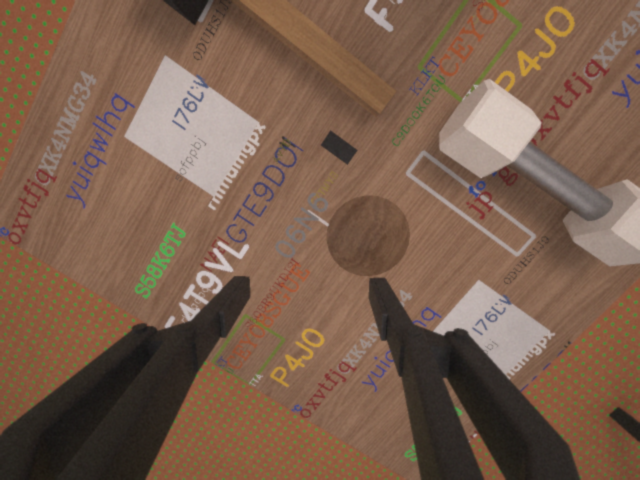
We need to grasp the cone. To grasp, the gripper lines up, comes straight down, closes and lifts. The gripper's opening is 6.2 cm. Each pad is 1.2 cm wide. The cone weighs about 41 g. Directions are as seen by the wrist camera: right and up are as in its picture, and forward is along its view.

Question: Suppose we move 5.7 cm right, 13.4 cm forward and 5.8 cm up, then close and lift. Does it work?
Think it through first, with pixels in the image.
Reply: Open fingertips: [340, 205] and [405, 206]
Their height above the table: 0.8 cm
Way in: clear.
The fingers overlap it by 0.5 cm from their tips.
They meet a corner or a slope.
That's too steep for friction to hold.
Answer: No.
